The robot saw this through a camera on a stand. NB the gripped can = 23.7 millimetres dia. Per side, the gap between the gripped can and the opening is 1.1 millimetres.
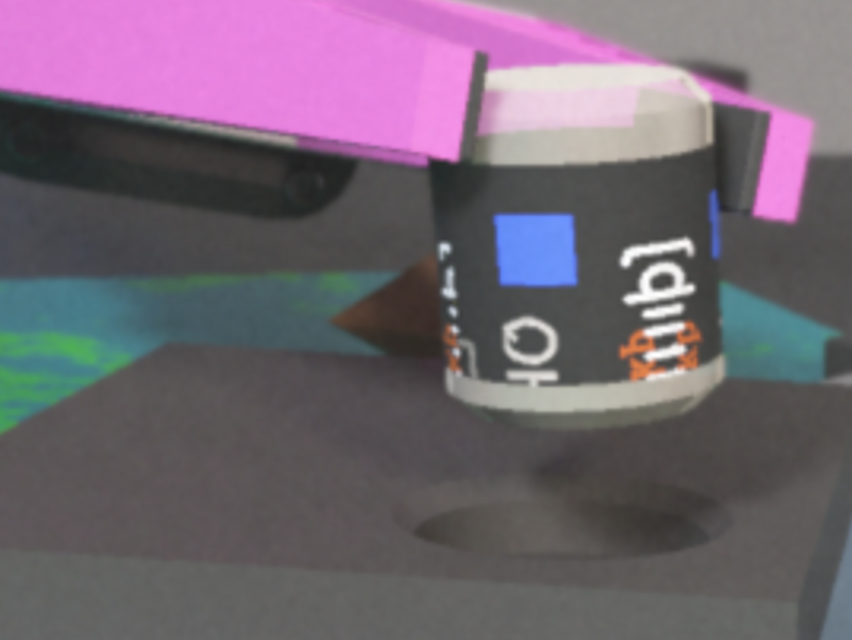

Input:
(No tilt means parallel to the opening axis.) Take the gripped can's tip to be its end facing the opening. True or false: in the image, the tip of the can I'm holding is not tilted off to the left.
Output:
True

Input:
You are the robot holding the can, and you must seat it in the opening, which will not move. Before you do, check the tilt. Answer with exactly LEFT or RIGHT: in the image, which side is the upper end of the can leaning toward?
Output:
LEFT

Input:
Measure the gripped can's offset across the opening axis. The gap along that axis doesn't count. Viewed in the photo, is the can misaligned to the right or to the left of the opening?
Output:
Right

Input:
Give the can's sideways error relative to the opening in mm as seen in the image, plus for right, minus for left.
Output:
+2.0 mm
